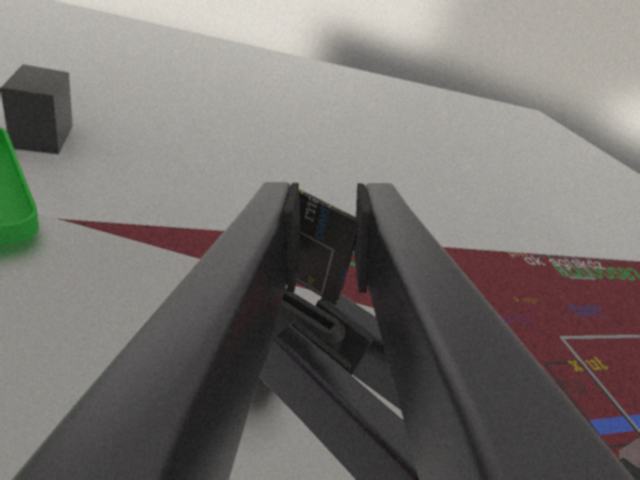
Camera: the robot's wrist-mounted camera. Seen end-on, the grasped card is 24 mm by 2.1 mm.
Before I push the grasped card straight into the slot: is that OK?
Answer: Yes. It's lined up and straight, so push it straight in.
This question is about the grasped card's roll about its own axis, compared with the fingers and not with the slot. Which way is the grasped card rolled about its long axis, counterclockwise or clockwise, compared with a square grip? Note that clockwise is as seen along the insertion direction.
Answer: clockwise
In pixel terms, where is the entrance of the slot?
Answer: [302, 307]
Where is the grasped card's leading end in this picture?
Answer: [307, 286]
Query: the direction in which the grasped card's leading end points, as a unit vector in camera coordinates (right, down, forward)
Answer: [-0.19, 0.81, 0.55]
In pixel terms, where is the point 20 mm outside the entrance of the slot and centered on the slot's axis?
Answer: [312, 261]
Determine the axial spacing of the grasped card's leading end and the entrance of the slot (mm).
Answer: 9.6 mm
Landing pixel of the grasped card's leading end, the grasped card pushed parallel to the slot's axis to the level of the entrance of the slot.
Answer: [302, 307]
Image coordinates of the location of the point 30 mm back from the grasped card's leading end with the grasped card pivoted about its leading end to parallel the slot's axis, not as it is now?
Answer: [325, 209]
